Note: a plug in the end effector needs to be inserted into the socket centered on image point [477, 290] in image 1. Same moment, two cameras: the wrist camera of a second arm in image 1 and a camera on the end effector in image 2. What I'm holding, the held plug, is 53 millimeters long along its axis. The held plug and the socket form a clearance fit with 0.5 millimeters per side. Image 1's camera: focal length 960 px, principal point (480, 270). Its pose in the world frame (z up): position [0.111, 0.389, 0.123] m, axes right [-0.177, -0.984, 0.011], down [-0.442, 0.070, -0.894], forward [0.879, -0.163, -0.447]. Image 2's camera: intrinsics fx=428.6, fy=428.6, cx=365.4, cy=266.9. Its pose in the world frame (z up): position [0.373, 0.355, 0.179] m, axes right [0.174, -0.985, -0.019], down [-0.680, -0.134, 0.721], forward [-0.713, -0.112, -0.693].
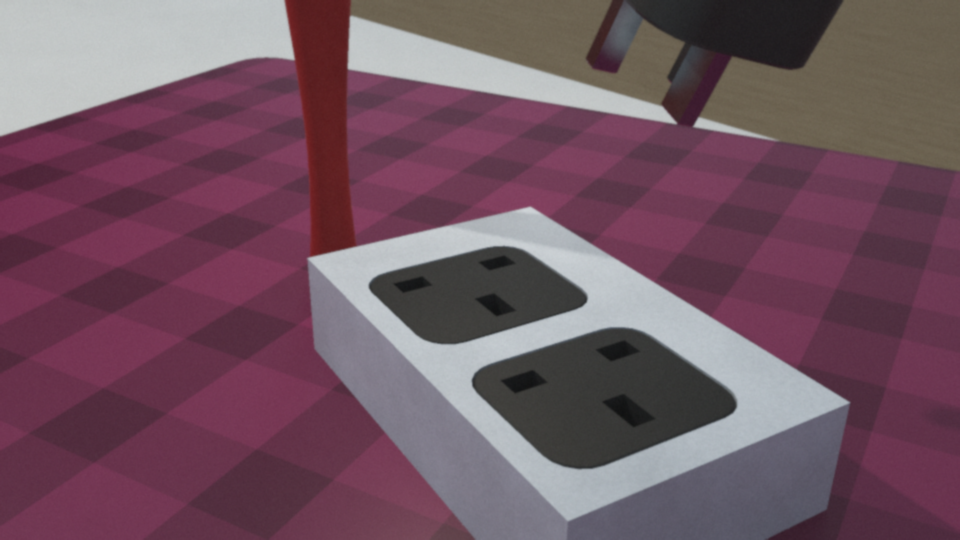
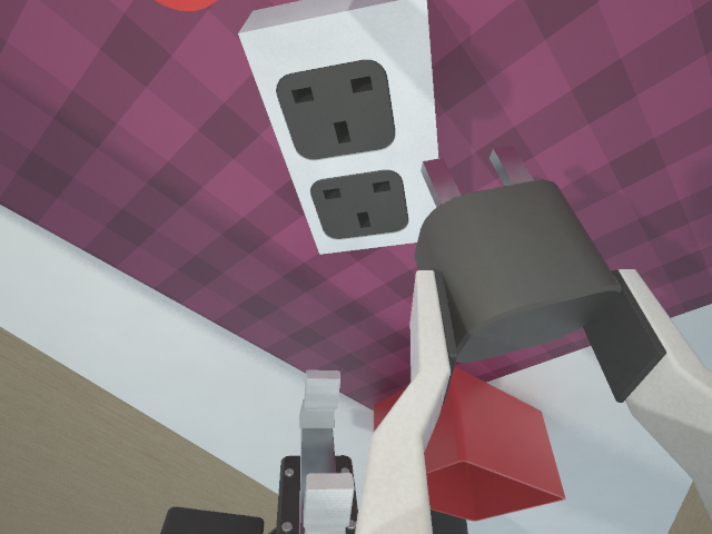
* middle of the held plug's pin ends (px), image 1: (660, 98)
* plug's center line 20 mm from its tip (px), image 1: (704, 13)
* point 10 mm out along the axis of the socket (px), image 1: (477, 249)
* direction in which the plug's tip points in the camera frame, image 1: [-0.35, 0.77, 0.53]
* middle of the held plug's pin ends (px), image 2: (459, 178)
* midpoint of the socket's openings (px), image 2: (337, 114)
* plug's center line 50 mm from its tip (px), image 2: (528, 321)
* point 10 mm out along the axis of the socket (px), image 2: (336, 127)
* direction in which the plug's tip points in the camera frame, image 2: [-0.26, -0.84, 0.48]
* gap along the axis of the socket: 39.7 mm
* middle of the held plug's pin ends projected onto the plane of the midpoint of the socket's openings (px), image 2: (445, 118)
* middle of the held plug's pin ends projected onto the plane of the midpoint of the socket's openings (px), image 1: (644, 265)
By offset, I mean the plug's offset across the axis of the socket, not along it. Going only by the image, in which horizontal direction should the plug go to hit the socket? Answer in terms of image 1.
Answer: Leftward
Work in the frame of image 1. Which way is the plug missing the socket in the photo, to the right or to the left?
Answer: It's missing it to the right.
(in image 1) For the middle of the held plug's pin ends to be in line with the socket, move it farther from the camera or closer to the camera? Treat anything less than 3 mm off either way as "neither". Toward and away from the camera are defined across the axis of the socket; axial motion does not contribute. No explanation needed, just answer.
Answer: closer
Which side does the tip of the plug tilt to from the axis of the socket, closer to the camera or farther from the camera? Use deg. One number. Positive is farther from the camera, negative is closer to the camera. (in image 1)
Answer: +6
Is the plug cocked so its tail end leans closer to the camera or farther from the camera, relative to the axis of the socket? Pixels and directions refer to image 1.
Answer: closer
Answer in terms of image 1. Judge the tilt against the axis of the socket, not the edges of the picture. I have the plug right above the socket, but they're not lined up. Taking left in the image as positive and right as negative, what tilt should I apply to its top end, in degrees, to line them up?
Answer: 21°
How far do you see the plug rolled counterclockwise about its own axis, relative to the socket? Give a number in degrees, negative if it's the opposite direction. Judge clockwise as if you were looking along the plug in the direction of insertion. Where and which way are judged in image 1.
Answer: -11
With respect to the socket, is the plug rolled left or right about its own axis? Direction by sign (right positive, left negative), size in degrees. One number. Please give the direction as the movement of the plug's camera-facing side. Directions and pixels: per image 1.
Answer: -11
